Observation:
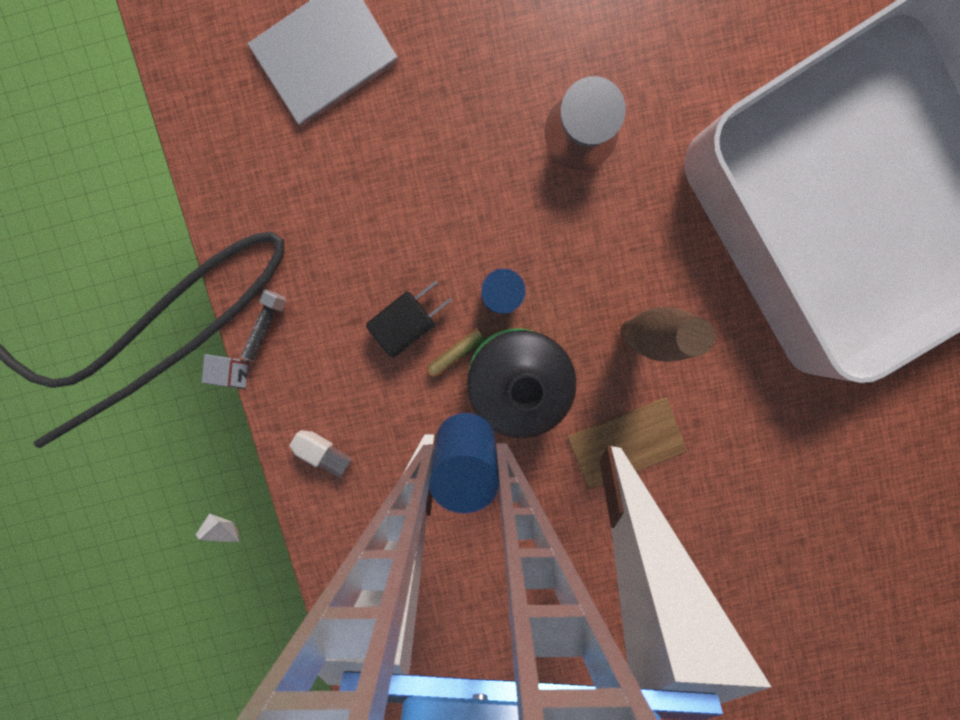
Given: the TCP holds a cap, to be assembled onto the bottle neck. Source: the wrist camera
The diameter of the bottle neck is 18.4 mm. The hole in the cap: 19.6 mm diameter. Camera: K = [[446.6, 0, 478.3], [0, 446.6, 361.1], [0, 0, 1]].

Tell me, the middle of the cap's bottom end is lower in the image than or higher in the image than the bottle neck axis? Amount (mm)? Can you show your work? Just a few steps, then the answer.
Leading end at [465, 438], bottle neck at [527, 393]
Gap along the axis ≈ 33.4 mm
Pushed straight on, it lands at [467, 419]
Its miss has a component of 26.9 px down in the image
Scale that way ≈ 2.07 px/mm
Offset = 26.9 / 2.07 = 13.0 mm
Final answer: lower, 13.0 mm
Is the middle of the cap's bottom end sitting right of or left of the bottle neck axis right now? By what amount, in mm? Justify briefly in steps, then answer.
Leading end at [465, 438], bottle neck at [527, 393]
Gap along the axis ≈ 33.4 mm
Pushed straight on, it lands at [467, 419]
Its miss has a component of 59.6 px left
Scale that way ≈ 2.1 px/mm
Offset = 59.6 / 2.1 = 28.4 mm
Final answer: left, 28.4 mm
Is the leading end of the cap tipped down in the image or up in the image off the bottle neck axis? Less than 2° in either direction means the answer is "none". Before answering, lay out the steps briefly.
Leading end at [465, 438]
30 mm back along its center line: [464, 484]
If it were straight, that would be at [462, 462]
The difference has a component of 23.0 px down in the image
At about 2.88 px/mm, that's 23.0 / 2.88 = 8.0 mm
Its rear end leans asin(8.0 / 30) = 15° that way, so its leading end points up in the image
Final answer: up
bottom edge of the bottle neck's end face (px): [526, 412]
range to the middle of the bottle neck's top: 21.3 cm
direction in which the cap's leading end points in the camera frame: [-0.01, -0.36, 0.93]
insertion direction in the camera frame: [0.00, -0.10, 1.00]
